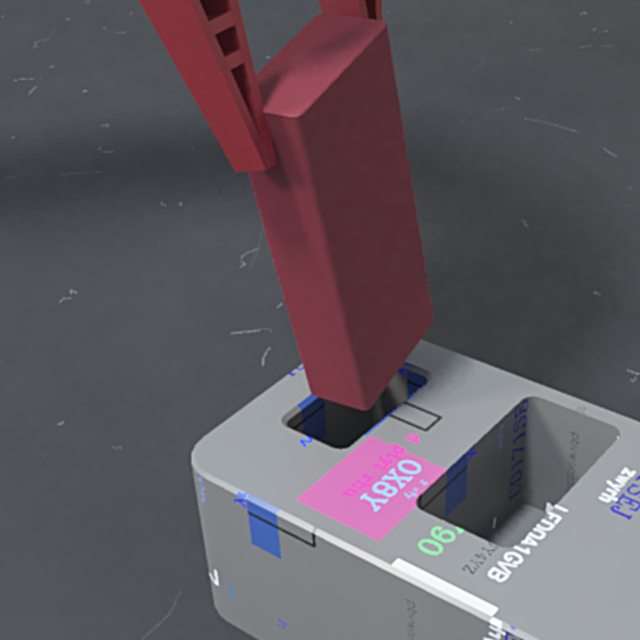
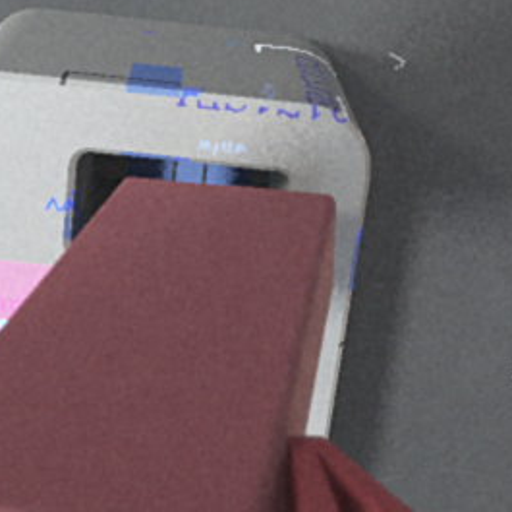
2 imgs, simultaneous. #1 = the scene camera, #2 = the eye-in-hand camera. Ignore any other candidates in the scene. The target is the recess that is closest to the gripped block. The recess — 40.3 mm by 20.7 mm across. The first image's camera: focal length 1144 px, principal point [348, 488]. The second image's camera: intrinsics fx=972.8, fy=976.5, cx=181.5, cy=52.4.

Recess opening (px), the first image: [358, 397]
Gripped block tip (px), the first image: [373, 356]
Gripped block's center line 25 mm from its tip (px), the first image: [357, 285]
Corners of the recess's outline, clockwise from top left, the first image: [281, 421], [371, 351], [431, 375], [343, 448]
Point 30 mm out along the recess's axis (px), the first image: [354, 302]
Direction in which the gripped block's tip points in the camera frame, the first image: [0.17, 0.64, 0.75]
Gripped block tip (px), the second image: [226, 235]
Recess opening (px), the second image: [179, 215]
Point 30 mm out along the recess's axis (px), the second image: [173, 295]
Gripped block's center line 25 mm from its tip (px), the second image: [196, 298]
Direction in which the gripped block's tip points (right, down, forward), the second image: [0.23, -0.21, 0.95]
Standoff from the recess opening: 8 mm
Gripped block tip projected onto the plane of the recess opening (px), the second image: [225, 215]
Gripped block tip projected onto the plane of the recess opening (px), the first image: [373, 381]
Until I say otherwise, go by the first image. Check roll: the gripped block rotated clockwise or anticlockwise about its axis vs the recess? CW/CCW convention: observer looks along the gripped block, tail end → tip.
Anticlockwise
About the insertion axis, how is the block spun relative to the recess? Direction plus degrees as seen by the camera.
CCW 6°
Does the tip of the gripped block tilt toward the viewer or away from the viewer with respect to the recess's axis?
Away
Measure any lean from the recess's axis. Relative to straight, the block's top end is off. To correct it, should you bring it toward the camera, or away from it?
away
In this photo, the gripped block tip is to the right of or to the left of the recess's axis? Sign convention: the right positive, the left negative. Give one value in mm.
4
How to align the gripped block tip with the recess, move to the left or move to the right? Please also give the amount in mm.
4 mm left
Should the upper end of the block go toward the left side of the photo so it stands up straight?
No
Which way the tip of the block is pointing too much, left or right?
It points too much to the right.
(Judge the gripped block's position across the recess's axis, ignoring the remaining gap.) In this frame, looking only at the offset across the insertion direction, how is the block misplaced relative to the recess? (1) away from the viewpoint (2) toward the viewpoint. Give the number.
1
